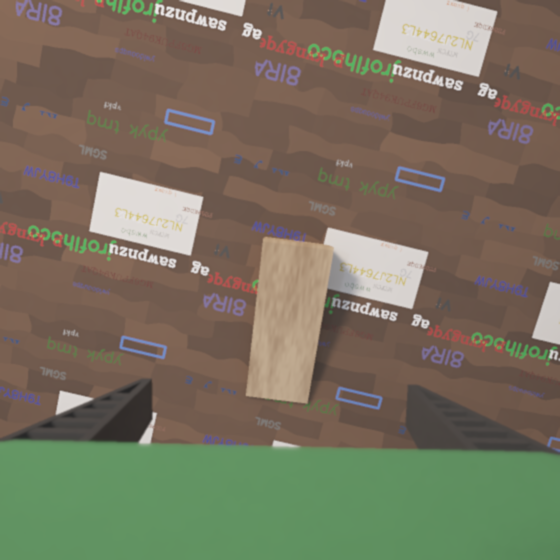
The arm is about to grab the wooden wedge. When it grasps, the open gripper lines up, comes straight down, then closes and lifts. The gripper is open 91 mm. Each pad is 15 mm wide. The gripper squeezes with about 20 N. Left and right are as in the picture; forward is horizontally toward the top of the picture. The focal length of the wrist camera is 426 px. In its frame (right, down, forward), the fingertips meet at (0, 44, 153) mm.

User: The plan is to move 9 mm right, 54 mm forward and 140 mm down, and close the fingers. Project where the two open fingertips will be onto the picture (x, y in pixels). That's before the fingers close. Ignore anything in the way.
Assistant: (226, 236) and (362, 239)

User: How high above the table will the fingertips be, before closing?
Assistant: 10 mm

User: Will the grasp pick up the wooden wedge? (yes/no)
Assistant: yes

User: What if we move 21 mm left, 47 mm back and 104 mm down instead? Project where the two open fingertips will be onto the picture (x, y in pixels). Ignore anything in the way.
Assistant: (173, 403) and (321, 406)

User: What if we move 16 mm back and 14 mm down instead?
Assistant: (165, 422) and (394, 427)

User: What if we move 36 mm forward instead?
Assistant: (148, 298) and (410, 304)

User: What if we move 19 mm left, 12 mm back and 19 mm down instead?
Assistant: (122, 407) and (346, 413)
